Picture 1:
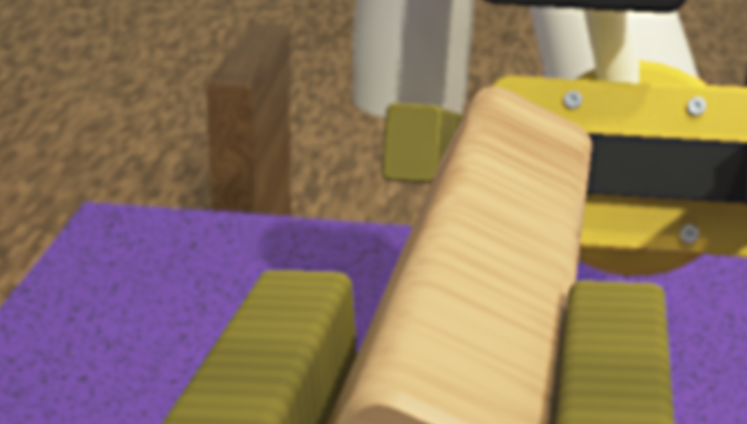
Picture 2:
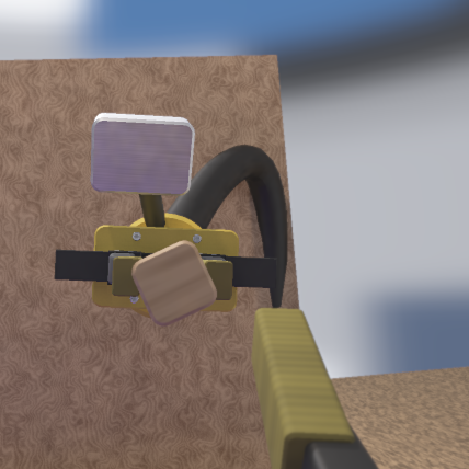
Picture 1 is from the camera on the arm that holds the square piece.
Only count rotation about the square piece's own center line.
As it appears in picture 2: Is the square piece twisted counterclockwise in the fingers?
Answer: Yes
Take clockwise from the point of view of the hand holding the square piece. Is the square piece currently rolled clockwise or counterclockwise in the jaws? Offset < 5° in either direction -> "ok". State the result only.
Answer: Clockwise
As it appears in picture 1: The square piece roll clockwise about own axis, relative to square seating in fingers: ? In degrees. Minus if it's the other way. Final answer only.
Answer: 27
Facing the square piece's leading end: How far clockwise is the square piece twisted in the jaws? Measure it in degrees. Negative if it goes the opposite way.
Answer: -27
